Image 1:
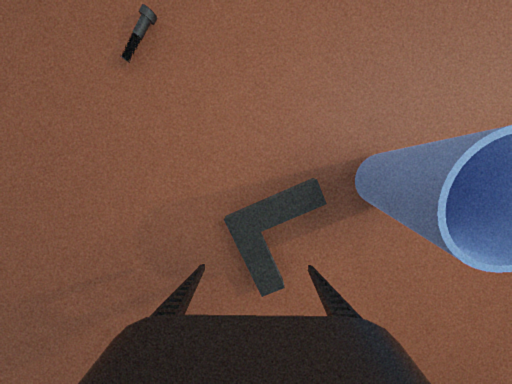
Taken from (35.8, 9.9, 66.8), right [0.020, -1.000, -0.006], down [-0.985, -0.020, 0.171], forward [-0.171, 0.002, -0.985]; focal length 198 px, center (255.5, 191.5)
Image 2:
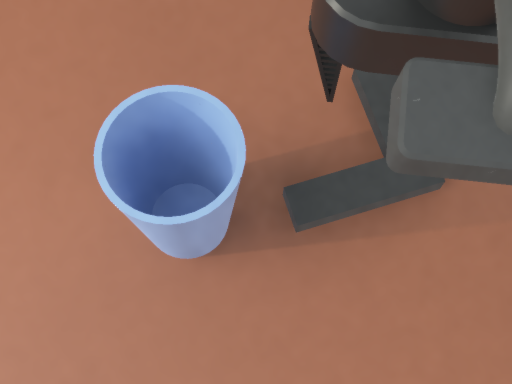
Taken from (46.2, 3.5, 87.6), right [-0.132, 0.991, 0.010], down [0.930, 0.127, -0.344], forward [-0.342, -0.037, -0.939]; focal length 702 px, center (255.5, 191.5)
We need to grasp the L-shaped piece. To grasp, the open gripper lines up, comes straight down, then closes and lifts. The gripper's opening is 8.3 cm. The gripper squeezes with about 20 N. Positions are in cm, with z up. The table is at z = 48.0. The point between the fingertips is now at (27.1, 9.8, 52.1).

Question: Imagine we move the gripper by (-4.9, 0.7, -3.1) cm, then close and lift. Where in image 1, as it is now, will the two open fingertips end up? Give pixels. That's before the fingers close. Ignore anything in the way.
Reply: (206, 294) and (289, 295)

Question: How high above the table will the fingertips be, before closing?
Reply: 1.0 cm

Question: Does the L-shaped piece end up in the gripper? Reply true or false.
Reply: false

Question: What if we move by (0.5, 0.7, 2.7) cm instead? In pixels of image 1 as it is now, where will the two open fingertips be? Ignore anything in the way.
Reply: (183, 281) and (308, 283)

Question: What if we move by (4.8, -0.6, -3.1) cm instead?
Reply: (219, 200) and (309, 201)

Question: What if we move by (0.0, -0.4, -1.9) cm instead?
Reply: (215, 255) and (307, 256)

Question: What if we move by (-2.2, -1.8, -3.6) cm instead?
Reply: (232, 268) and (315, 268)

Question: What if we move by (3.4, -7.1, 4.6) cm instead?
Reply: (310, 259) and (463, 260)

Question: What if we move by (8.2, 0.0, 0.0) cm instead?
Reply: (202, 164) and (315, 165)

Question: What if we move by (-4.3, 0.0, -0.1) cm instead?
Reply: (206, 313) and (304, 314)
